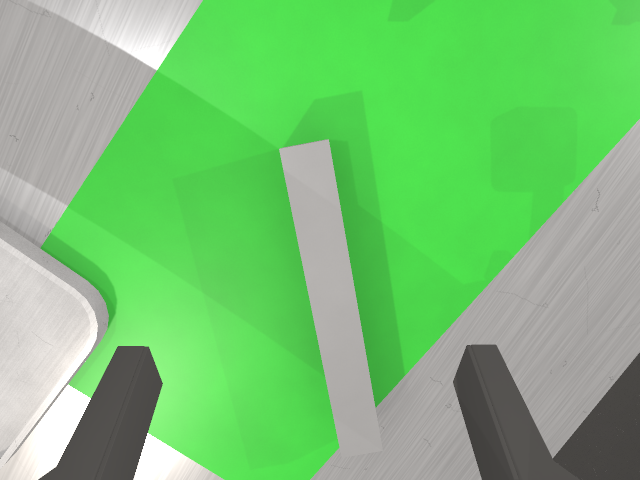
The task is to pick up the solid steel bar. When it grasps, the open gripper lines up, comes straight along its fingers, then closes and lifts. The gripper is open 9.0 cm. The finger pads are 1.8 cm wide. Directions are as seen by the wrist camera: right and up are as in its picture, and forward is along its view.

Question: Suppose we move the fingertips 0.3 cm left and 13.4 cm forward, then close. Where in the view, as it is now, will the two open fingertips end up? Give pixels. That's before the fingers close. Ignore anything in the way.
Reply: (237, 299) and (382, 299)

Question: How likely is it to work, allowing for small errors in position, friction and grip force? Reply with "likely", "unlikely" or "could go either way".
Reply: likely
